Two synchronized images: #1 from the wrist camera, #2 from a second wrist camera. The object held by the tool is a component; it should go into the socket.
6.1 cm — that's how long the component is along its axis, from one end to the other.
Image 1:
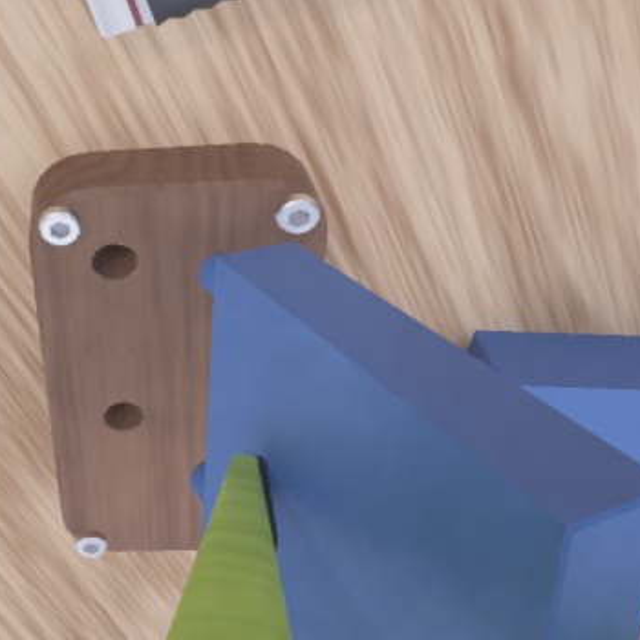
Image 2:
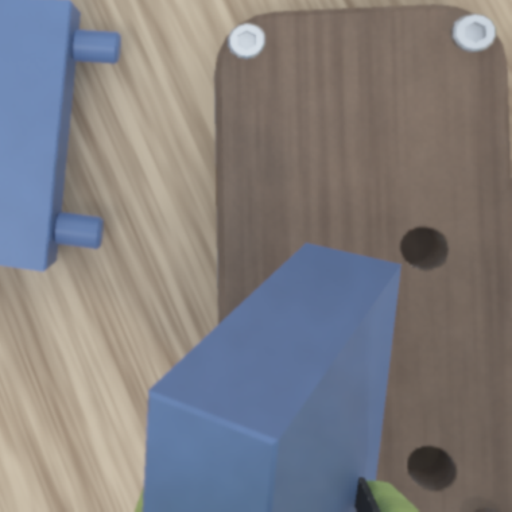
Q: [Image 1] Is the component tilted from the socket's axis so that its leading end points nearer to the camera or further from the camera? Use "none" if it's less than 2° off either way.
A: further
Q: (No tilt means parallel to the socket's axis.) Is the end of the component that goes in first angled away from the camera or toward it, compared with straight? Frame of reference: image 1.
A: away
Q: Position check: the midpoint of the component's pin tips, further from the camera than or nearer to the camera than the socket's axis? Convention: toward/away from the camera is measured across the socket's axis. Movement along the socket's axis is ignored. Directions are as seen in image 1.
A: nearer
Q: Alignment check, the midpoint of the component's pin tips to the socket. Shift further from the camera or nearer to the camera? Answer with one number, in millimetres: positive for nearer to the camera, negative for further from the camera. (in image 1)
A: -2.4
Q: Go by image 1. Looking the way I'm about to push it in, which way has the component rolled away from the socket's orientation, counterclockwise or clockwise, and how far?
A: Clockwise, 7°.
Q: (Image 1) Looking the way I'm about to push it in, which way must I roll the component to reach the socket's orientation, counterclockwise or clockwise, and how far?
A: Counterclockwise, 7°.
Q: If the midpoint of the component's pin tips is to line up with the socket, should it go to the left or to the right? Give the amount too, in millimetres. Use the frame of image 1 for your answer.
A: 13.9 mm left
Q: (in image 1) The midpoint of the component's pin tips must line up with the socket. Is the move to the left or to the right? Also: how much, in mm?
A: 13.9 mm left
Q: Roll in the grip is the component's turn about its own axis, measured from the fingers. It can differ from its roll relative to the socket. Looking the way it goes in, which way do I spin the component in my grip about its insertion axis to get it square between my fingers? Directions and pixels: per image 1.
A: Clockwise
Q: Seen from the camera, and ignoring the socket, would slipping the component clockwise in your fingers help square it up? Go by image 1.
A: Yes
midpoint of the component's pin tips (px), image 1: (209, 375)
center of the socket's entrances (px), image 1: (119, 344)
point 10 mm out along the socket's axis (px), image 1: (123, 391)
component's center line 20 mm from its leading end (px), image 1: (289, 457)
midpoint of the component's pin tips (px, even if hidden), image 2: (351, 389)
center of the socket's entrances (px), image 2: (427, 357)
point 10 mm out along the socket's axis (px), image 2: (446, 374)
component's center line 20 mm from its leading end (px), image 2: (314, 450)
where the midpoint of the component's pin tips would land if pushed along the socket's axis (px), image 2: (340, 371)
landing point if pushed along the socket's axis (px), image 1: (200, 327)
